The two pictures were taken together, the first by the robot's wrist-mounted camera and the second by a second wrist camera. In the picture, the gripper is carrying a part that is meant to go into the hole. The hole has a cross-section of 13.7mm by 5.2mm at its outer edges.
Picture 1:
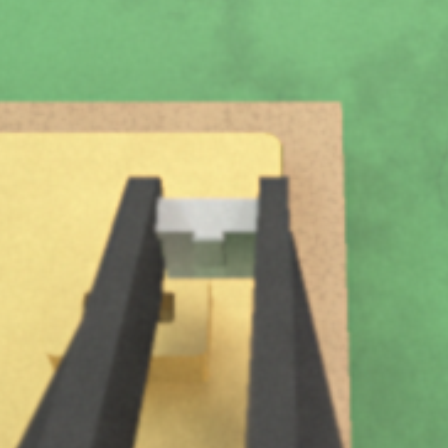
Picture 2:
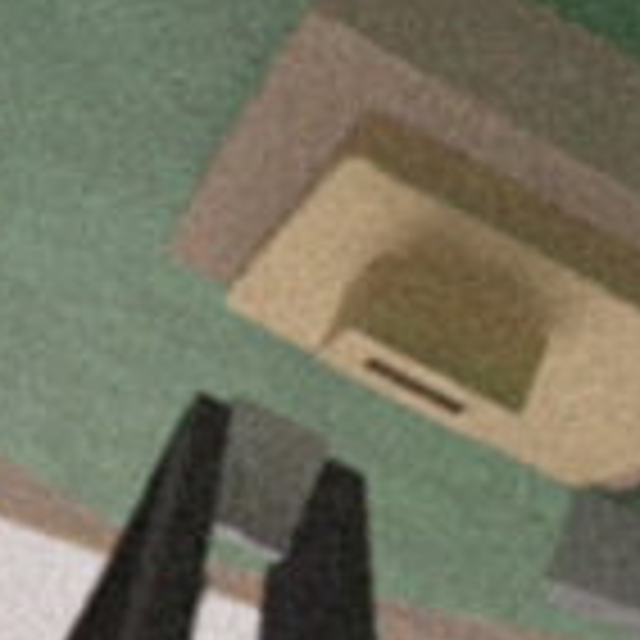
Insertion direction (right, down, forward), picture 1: [0.00, 0.53, 0.85]
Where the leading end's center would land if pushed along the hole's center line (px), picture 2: (317, 340)
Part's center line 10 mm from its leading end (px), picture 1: (210, 232)
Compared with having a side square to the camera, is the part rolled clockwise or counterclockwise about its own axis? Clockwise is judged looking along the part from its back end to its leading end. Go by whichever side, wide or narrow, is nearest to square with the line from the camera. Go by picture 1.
Clockwise
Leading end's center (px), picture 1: (213, 266)
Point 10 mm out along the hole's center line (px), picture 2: (384, 459)
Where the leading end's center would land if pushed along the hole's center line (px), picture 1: (217, 298)
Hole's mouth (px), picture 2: (415, 386)
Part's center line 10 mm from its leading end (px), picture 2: (247, 494)
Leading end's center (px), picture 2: (281, 419)
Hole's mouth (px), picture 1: (128, 307)
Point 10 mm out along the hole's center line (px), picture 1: (121, 278)
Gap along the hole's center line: 11 mm
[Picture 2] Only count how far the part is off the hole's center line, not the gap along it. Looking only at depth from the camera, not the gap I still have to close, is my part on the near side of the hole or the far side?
It's on the near side.
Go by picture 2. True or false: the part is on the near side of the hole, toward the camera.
True
